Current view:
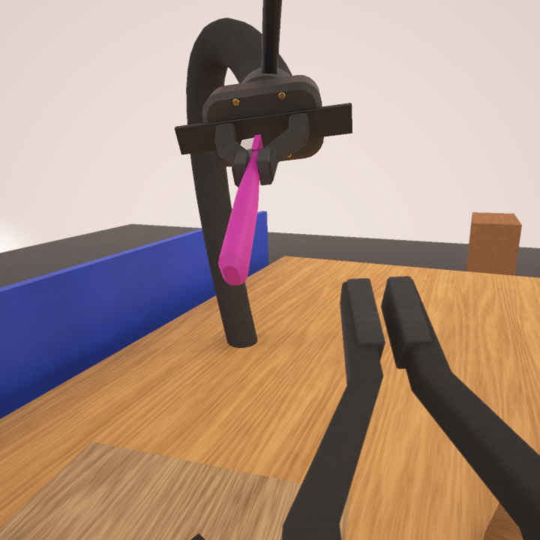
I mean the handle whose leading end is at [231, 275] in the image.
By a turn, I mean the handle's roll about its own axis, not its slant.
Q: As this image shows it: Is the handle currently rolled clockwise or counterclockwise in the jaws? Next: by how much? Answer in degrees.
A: counterclockwise, 4 deg
